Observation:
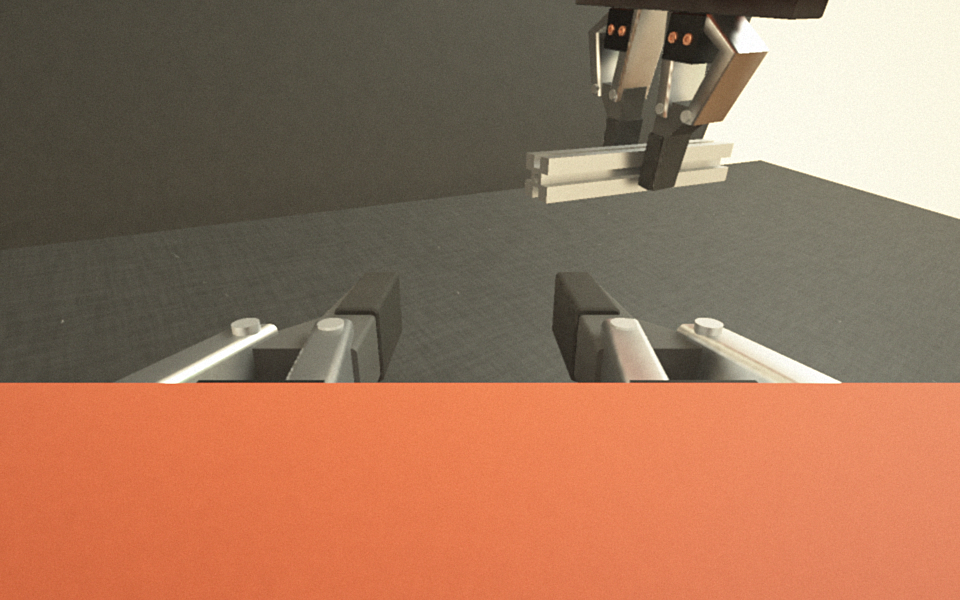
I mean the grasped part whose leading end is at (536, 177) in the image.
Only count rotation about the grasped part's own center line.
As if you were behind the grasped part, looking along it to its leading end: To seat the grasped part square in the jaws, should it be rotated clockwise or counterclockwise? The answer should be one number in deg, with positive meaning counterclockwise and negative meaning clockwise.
9
